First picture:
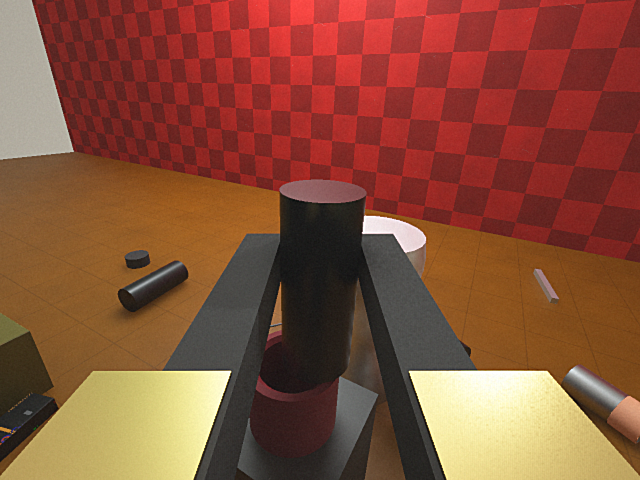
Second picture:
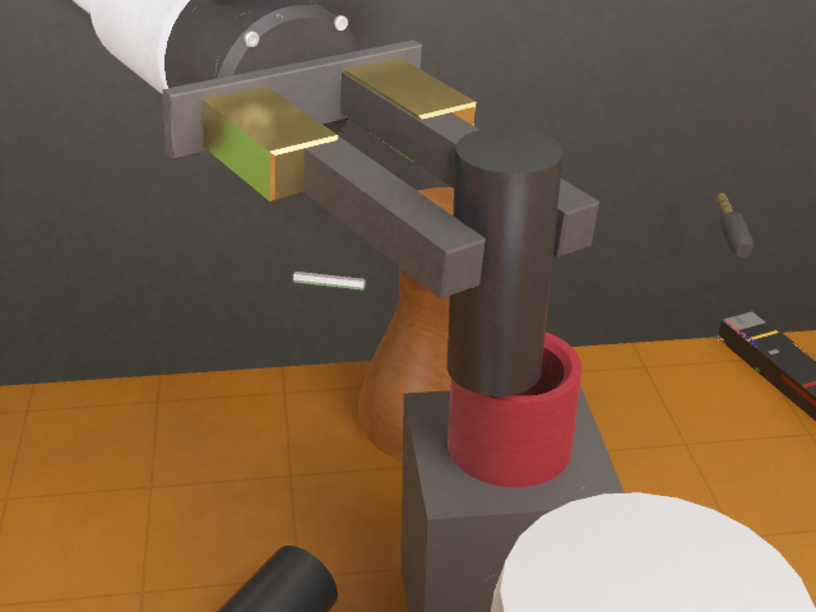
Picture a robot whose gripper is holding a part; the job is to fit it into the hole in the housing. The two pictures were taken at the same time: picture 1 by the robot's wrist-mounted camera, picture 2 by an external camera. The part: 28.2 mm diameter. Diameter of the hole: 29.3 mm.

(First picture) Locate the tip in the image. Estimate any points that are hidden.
(315, 355)

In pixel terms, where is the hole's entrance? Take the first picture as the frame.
(293, 360)

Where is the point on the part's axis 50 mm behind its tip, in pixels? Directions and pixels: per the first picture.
(320, 247)

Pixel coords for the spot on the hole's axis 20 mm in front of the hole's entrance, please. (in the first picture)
(293, 321)

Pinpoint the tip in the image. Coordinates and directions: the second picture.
(494, 367)

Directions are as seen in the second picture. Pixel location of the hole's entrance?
(516, 362)

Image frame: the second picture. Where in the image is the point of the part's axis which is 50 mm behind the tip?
(504, 219)

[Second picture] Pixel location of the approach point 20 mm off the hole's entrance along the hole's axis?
(521, 307)

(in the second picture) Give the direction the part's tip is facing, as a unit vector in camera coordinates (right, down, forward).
[-0.01, 0.84, 0.55]

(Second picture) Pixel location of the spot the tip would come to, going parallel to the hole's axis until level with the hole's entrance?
(493, 373)

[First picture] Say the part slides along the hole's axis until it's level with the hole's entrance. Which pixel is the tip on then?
(315, 360)

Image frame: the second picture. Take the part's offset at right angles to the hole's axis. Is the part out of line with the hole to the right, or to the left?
left
